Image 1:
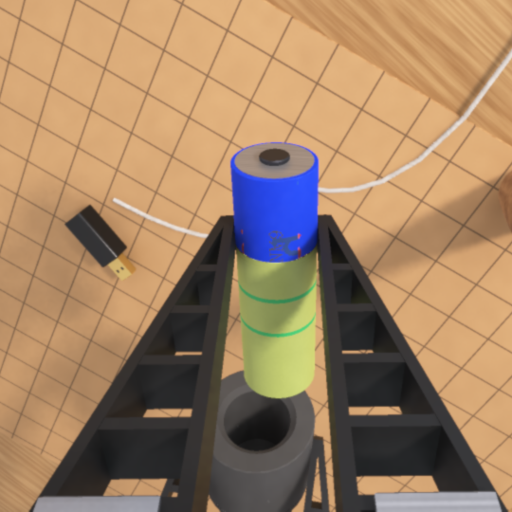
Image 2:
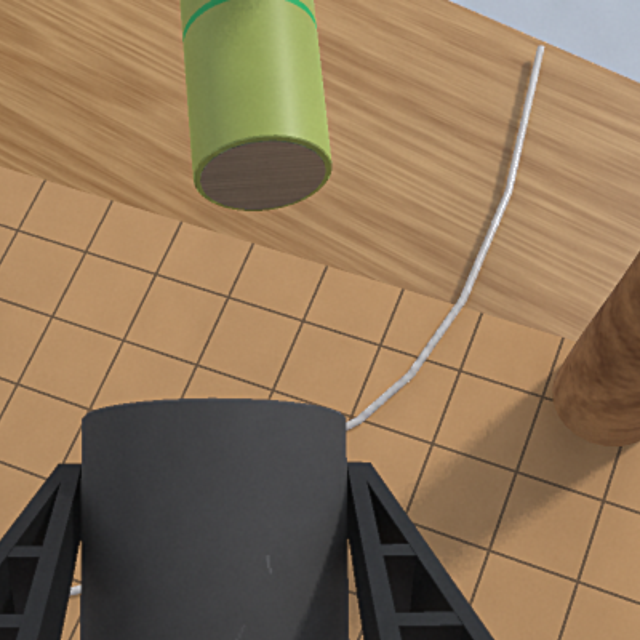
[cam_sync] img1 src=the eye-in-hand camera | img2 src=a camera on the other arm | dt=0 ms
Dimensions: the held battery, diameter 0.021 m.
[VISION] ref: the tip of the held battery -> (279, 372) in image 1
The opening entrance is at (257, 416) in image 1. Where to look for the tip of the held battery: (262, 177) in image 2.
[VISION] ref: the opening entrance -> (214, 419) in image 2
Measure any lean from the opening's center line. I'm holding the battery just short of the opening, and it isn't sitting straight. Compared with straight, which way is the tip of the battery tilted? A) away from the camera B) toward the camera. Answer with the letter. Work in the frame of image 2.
B
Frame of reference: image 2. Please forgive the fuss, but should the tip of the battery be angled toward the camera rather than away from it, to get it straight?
No
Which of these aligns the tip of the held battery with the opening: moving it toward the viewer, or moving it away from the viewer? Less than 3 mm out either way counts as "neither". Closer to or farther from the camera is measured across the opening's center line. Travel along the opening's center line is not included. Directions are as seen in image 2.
away
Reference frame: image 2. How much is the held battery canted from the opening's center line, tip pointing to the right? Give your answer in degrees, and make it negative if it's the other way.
4
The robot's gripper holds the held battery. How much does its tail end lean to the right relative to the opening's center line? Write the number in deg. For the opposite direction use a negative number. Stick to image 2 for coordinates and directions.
-4
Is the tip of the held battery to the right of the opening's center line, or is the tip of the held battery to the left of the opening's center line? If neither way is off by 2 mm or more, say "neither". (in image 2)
right
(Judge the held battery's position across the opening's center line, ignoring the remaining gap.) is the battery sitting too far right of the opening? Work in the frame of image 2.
yes
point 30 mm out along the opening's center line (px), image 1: (257, 366)
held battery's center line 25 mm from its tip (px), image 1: (277, 307)
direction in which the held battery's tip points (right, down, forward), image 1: [0.00, 0.84, 0.54]
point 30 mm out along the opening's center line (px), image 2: (213, 227)
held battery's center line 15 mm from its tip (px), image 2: (254, 90)
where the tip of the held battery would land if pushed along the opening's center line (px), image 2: (264, 414)
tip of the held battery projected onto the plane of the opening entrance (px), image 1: (276, 433)
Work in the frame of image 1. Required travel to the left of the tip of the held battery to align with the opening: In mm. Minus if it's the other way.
6.7
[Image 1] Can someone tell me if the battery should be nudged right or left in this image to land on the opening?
It should be nudged left.
